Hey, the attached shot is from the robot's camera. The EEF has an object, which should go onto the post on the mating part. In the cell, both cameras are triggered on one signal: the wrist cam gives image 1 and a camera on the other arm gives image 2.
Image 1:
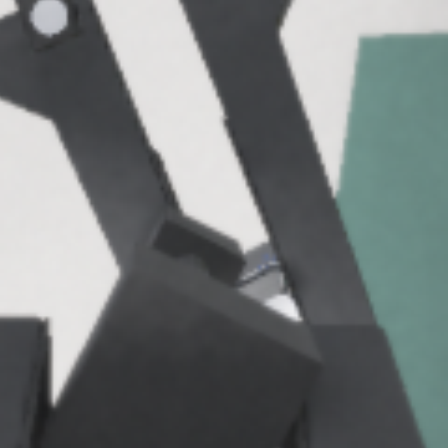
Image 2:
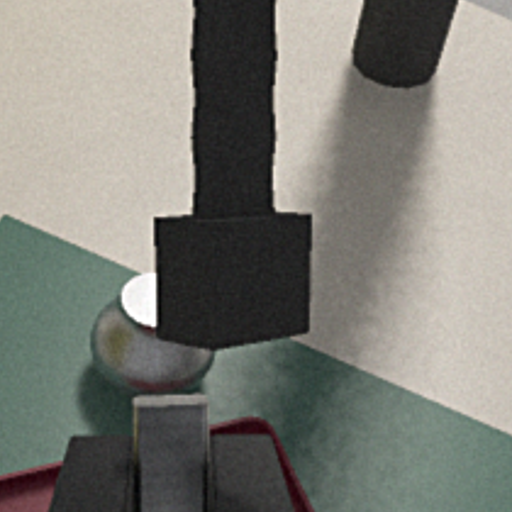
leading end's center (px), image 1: (174, 283)
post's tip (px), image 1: (259, 322)
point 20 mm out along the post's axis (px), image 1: (261, 338)
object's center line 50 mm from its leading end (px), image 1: (173, 376)
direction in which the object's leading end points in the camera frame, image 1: [0.02, -0.21, 0.98]
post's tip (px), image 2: (170, 400)
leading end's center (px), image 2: (233, 336)
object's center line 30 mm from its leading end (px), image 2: (234, 52)
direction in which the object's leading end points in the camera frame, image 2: [0.01, 0.96, 0.27]
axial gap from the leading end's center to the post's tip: 10.6 mm
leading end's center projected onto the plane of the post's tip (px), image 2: (232, 424)
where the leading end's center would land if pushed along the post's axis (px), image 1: (177, 277)
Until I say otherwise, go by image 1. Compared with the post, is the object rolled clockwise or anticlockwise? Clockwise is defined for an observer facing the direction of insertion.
anticlockwise
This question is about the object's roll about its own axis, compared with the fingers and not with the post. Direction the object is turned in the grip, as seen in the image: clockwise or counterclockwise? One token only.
clockwise
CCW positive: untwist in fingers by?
+25.2°
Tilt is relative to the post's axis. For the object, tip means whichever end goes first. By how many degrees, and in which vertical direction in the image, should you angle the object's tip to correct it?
5.3° down
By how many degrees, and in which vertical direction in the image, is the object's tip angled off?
5.3° up
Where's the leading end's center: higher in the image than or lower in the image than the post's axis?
higher
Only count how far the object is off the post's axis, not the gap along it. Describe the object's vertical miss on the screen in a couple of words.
Too far up
